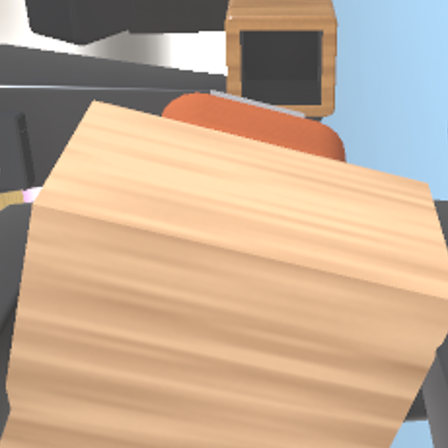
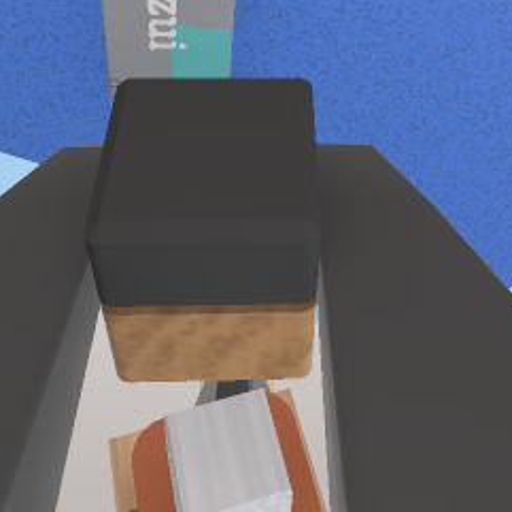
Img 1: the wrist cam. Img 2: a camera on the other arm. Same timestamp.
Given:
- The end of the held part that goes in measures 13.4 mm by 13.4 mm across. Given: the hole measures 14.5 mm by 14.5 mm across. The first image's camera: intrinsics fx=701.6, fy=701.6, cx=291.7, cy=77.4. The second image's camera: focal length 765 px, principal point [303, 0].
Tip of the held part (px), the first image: [246, 139]
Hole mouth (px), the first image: [281, 68]
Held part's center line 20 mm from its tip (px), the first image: [234, 225]
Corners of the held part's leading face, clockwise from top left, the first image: [213, 90], [301, 112], [277, 185], [193, 165]
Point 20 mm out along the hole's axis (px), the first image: [282, 119]
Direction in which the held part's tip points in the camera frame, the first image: [0.01, -0.43, 0.90]
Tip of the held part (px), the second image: [225, 450]
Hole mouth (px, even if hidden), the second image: [219, 292]
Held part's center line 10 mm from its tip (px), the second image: [226, 487]
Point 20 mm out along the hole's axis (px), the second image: [225, 383]
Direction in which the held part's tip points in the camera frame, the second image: [0.05, -0.82, -0.58]
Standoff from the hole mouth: 26.3 mm
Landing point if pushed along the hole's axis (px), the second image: [217, 338]
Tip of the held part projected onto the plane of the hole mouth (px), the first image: [252, 68]
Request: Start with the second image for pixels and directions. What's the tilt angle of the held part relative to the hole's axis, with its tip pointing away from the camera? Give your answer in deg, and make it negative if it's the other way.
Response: 2
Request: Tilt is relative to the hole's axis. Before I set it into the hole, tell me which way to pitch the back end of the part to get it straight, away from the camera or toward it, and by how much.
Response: Away from the camera by 2°
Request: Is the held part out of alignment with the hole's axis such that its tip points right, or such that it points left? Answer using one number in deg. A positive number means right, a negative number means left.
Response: 2
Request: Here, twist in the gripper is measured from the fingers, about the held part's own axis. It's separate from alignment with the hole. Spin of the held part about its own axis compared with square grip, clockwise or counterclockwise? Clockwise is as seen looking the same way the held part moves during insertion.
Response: Clockwise
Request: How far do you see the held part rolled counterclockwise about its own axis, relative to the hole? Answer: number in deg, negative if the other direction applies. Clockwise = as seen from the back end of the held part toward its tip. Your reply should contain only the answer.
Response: -15
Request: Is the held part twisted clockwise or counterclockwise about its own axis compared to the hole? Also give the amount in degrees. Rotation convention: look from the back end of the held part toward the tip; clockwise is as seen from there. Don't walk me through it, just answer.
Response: 15° clockwise
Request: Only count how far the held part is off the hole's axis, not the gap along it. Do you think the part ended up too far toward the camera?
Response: Yes
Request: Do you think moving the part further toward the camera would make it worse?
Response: Yes
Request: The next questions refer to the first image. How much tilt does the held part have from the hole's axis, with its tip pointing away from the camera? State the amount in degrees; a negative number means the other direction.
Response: -2
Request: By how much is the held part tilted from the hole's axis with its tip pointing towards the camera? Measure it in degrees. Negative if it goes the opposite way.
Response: 2
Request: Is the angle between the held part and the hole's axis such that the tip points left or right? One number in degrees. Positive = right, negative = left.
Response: 2
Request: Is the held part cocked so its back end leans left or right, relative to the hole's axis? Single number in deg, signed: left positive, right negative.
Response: 2
